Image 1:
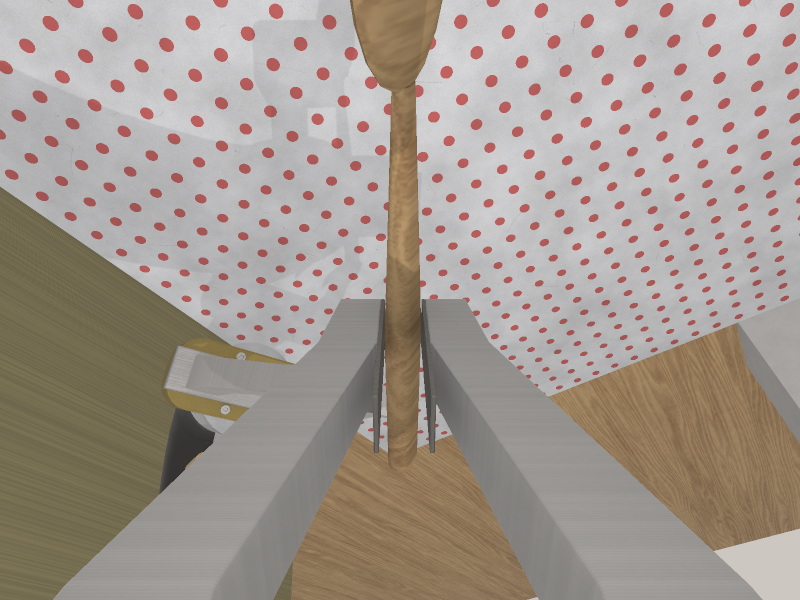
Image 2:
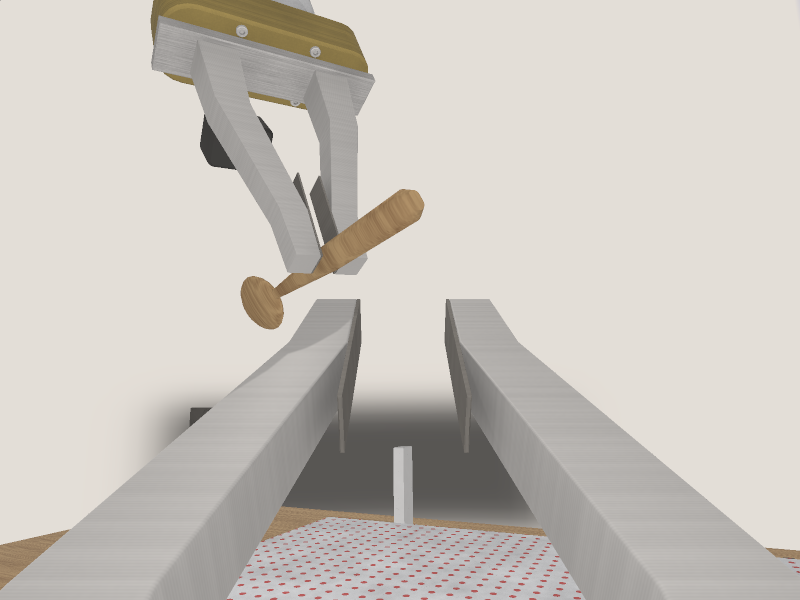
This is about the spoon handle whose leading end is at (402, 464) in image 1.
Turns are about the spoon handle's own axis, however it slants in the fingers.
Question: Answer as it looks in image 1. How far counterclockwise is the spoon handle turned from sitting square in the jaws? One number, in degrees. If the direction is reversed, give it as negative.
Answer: -29

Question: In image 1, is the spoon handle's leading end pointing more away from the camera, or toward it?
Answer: Away

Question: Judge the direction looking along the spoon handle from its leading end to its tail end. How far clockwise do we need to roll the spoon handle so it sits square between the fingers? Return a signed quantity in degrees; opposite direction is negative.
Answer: 29

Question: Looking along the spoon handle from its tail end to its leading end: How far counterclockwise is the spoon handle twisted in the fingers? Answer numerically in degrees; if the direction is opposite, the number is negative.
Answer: -29

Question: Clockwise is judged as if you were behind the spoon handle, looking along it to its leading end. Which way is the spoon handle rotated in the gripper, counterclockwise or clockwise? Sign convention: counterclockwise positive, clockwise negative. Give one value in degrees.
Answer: -29
